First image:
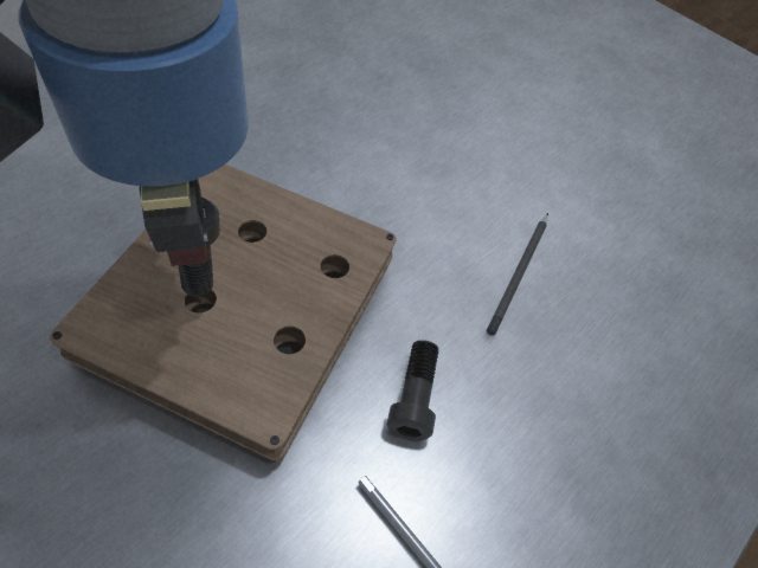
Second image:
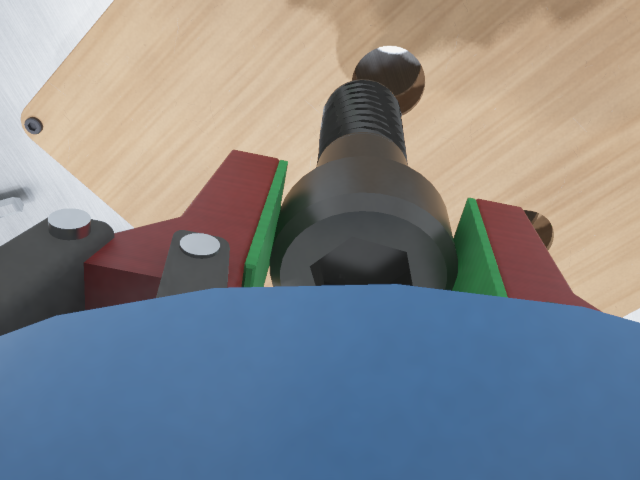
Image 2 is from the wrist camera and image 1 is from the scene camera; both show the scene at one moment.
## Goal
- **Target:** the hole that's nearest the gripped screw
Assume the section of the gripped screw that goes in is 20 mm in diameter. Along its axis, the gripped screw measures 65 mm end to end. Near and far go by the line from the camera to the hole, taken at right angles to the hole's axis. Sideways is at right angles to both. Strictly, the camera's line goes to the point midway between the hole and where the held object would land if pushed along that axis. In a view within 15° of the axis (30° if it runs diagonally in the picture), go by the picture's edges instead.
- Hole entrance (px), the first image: (200, 299)
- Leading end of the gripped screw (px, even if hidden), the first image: (197, 284)
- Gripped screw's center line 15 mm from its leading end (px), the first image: (195, 269)
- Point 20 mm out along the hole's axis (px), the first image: (195, 282)
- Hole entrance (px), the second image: (388, 83)
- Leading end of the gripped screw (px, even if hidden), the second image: (361, 115)
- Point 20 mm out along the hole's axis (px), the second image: (389, 105)
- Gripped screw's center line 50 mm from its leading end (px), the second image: (362, 228)
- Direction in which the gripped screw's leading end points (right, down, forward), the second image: [0.05, -0.59, 0.81]
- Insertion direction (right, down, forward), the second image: [0.09, -0.51, 0.85]
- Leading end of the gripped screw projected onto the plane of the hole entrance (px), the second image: (364, 84)
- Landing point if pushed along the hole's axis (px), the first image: (203, 307)
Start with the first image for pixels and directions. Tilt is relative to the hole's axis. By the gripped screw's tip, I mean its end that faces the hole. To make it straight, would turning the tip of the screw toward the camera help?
No
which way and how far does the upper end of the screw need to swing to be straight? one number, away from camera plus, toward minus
-2°
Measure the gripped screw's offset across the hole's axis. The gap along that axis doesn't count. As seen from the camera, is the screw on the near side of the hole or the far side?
near
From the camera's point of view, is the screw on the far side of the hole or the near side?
The near side
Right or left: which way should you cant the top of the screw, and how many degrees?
Left, 5 degrees
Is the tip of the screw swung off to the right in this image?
No.
